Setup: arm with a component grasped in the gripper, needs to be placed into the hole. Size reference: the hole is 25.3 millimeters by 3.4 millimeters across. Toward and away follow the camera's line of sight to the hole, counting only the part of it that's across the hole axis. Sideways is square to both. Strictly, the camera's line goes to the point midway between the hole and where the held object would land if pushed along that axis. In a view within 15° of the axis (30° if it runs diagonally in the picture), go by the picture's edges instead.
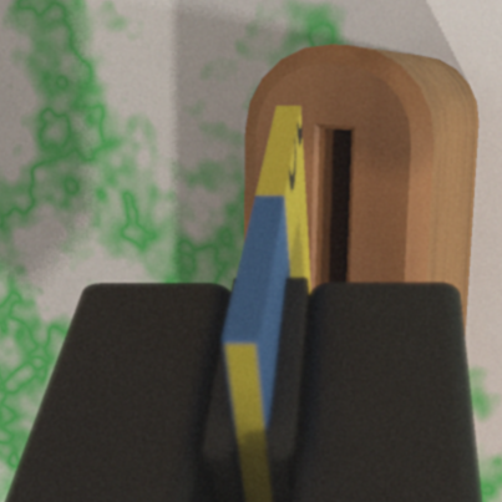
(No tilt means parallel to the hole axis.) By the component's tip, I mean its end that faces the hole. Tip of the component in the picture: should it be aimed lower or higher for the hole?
lower
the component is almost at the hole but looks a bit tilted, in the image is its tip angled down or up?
its tip is angled up.
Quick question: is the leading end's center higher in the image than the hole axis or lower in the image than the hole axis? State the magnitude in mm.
Higher, 4.3 mm
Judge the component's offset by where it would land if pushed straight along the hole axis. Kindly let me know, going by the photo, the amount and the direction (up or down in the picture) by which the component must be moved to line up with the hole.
Down, 4.3 mm
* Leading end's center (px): (296, 222)
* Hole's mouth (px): (330, 252)
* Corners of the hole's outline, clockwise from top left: (318, 128), (351, 130), (342, 371), (311, 368)
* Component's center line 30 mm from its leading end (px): (260, 462)
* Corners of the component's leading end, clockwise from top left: (276, 105), (300, 105), (312, 321), (292, 321)
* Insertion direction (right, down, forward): [0.21, -0.18, 0.96]
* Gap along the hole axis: 6.7 mm
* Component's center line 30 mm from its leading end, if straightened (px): (142, 299)
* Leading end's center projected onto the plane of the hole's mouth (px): (317, 211)
